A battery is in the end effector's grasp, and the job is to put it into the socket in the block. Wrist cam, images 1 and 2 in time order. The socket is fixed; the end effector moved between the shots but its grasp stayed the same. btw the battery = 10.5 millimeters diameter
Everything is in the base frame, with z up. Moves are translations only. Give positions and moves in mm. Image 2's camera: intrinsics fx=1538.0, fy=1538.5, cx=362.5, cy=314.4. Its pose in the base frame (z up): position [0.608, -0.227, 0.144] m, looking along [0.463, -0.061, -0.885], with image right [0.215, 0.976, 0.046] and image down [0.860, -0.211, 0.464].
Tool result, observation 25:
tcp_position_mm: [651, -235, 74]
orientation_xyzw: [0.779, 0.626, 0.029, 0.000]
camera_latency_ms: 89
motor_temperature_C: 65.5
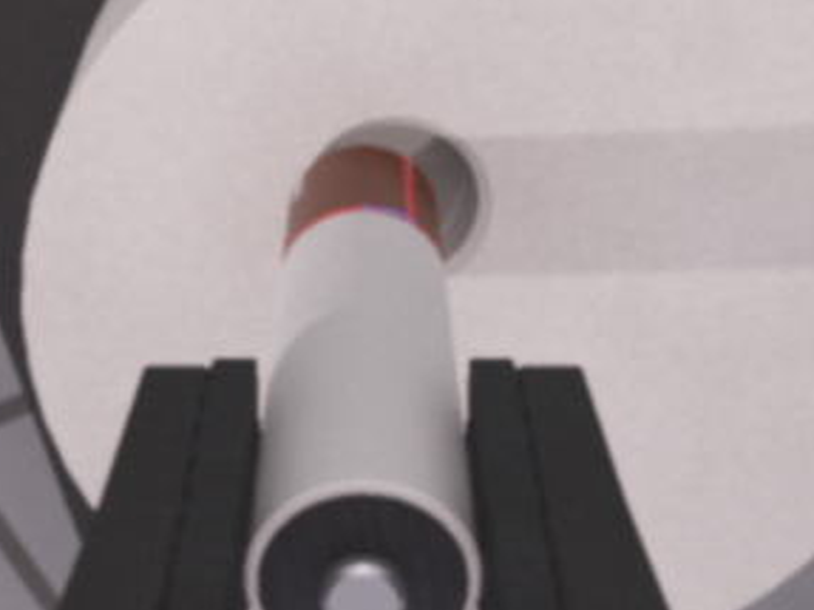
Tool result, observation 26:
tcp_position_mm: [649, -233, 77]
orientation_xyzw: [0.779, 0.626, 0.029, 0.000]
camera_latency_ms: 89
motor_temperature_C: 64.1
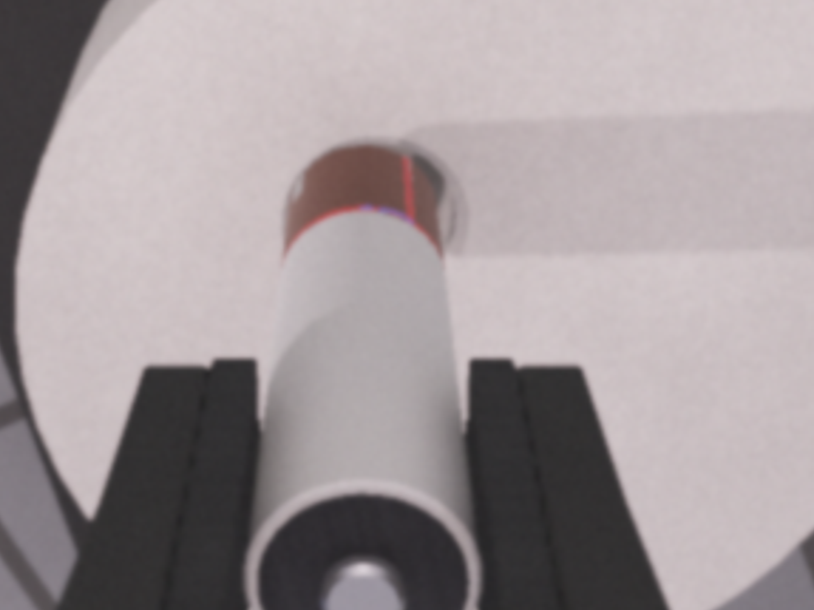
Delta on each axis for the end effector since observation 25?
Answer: [-2, 2, 3]

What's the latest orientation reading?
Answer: [0.779, 0.626, 0.029, 0.000]
